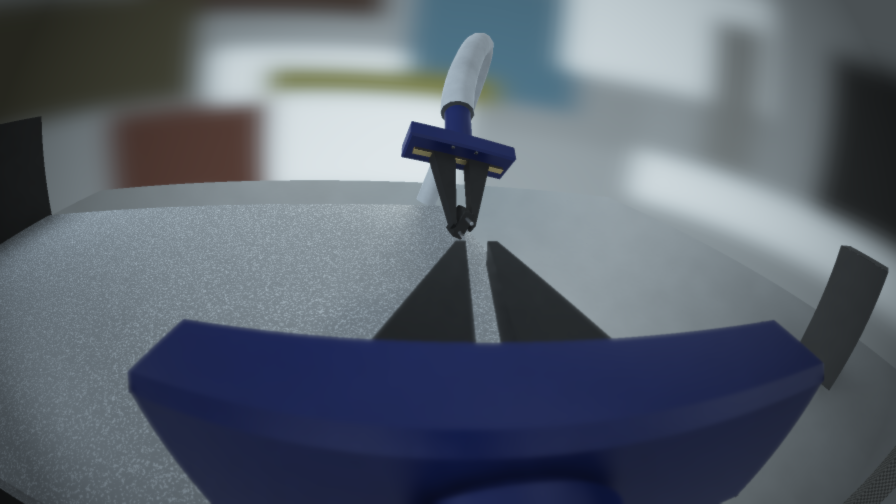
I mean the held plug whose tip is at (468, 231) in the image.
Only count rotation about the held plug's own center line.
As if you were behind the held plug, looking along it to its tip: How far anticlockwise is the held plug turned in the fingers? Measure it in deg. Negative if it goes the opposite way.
14
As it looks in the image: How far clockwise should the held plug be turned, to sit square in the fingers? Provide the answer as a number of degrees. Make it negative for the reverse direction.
-14
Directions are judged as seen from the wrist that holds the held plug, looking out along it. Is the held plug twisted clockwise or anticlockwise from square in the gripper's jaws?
anticlockwise
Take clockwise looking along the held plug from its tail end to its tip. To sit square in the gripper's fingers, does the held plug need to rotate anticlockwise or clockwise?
clockwise
